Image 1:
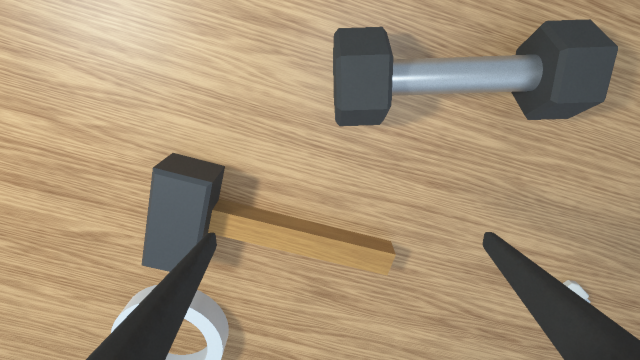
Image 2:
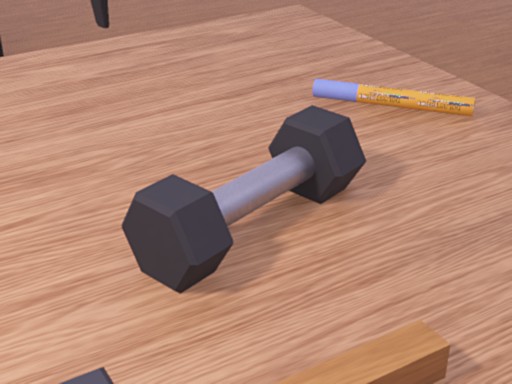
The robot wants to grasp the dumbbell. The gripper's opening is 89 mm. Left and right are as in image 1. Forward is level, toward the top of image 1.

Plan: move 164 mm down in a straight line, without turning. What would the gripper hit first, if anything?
Nothing
